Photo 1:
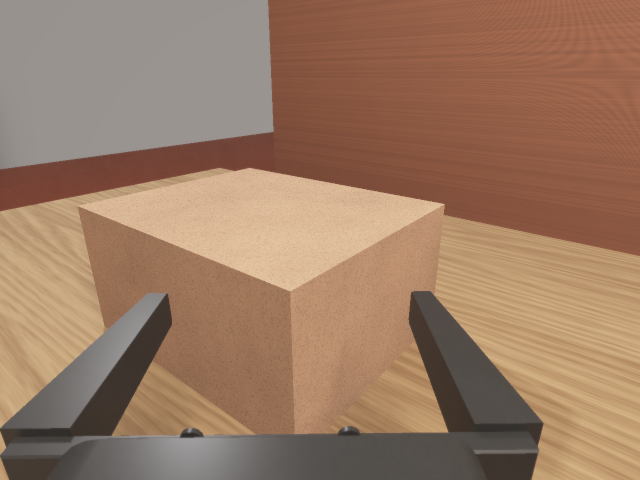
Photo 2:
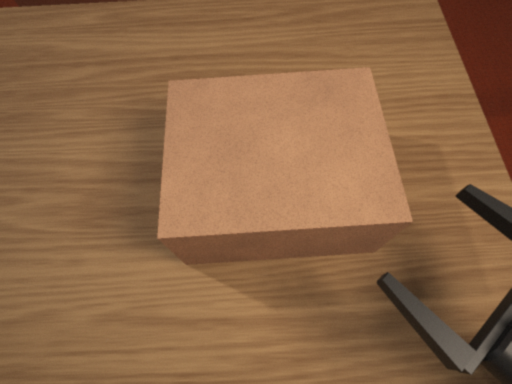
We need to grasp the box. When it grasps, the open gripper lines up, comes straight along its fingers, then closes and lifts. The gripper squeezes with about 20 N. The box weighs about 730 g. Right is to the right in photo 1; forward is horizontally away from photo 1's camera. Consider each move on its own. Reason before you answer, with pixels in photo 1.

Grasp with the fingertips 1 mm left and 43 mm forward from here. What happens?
Open fingertips: (198, 261) and (390, 260)
Their height above the table: 94 mm
Way in: clear.
The fingers overlap it by 33 mm from their tips.
They meet a corner or a slope.
That's too steep for friction to hold.
Answer: It slips out as the fingers close.

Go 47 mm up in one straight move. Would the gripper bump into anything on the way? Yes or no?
Path of the gripper's tip: (290, 306) to (286, 187)
Height above the table: 94 mm to 142 mm
Nothing is in the way.
Answer: No
